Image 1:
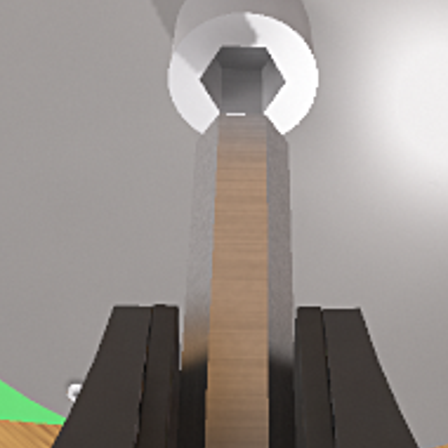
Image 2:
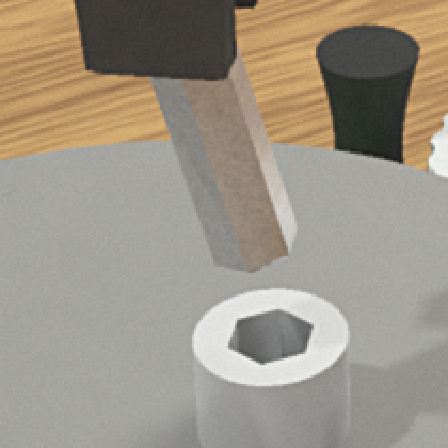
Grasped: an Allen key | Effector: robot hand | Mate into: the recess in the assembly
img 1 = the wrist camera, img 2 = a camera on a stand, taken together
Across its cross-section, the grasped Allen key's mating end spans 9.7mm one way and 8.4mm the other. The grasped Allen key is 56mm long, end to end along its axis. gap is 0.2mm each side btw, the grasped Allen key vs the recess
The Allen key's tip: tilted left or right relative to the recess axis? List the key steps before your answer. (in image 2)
Tip at (257, 250)
20 mm back along its center line: (205, 94)
If it were straight, that would be at (251, 93)
The difference has a component of 46.3 px left
At about 9.74 px/mm, that's 46.3 / 9.74 = 4.8 mm
Its back end leans asin(4.8 / 20) = 14° that way, so its tip points right
Answer: Right
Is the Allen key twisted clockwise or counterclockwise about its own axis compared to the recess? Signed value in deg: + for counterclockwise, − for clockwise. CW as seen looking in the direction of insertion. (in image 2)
1
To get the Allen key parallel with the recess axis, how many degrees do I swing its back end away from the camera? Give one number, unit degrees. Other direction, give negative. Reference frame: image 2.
-3
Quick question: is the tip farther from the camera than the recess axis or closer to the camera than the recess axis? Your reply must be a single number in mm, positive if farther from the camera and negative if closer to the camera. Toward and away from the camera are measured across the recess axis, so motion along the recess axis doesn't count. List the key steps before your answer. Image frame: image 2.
Image 2: tip at (257, 250), recess at (270, 336)
Image 1: tip at (242, 139), recess at (242, 80)
Let g be the gap along the axis, d the offset away from image 2's camera, and s the offset to the right in image 2
s ≈ -1.0 mm
In image 2 it looks 9.2 mm out along the axis: 0.79 g + 0.61 d = 9.2
In image 1 it looks 0.0 mm across the axis (right is positive): -0.98 d - 0.2 s = 0.0
Solving: g = 11.5 mm, d = 0.2 mm
Answer: 0.2
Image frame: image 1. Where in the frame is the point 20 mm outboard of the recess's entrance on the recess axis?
(242, 173)
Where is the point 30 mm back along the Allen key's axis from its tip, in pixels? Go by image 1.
(237, 380)
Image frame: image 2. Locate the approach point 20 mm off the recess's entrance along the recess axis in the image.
(265, 185)
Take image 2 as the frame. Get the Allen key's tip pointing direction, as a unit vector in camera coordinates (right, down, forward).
[0.20, 0.88, 0.43]
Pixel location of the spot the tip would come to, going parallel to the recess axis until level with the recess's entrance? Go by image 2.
(261, 335)
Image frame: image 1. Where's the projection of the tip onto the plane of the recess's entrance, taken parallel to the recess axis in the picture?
(242, 88)
